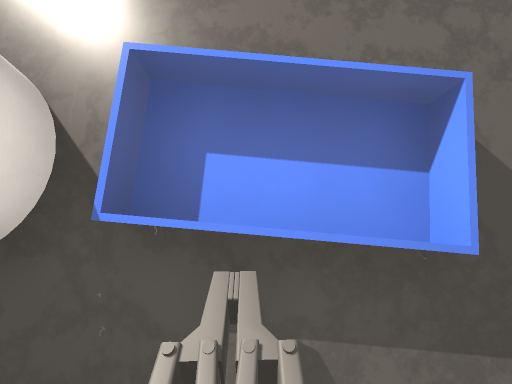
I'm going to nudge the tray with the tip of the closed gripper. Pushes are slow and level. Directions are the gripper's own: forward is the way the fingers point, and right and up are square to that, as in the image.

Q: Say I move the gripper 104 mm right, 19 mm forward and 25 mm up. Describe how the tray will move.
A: It slides, and turns counterclockwise by about 10° (seen from above).
